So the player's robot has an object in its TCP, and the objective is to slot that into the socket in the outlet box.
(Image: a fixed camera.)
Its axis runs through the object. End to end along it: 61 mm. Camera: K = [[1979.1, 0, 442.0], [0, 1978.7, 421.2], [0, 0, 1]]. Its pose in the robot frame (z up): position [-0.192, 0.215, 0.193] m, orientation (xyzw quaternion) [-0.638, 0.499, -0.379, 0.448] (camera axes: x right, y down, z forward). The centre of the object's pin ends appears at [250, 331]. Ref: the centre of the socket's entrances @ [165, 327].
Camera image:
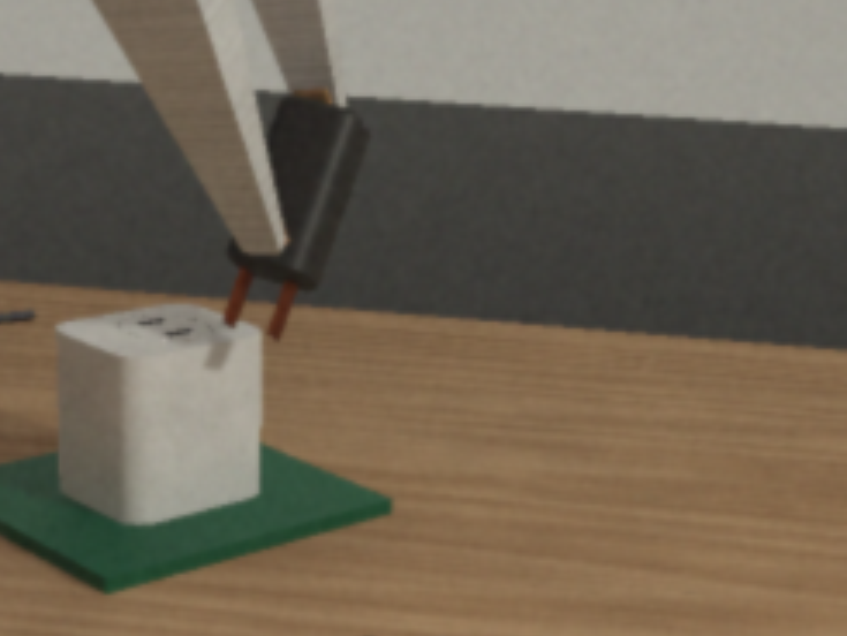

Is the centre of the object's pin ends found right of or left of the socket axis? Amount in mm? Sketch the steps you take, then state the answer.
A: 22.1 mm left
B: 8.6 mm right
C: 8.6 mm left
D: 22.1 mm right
Tip at [250, 331], socket at [165, 327]
Gap along the axis ≈ 6.5 mm
Pushed straight in, it lands at [250, 356]
Its miss has a component of 85.1 px right
Scale that way ≈ 3.85 px/mm
Offset = 85.1 / 3.85 = 22.1 mm
Answer: D
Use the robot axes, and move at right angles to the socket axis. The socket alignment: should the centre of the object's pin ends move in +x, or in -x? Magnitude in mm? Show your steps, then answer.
Move right ≈ -22.1 mm, along [0.32, -0.95, 0.00]
Move away from the camera ≈ 27.3 mm, along [0.95, 0.32, 0.00]
x: -22.1 × 0.32 + 27.3 × 0.95 = 18.9 mm
Answer: +x, 18.9 mm
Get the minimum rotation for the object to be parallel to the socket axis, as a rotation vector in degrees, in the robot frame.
[-11, -28, 0]
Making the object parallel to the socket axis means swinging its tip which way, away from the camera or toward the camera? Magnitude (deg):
Away, 24 degrees
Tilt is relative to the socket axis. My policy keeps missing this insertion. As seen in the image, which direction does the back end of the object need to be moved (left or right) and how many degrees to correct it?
Left, 19 degrees
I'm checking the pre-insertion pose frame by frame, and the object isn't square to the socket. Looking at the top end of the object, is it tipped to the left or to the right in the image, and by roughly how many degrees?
To the right, about 19°
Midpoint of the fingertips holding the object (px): [299, 194]
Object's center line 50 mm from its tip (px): [314, 151]
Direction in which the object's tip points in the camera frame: [-0.32, 0.94, -0.14]
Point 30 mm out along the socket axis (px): [164, 217]
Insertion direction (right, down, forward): [-0.04, 0.95, 0.31]
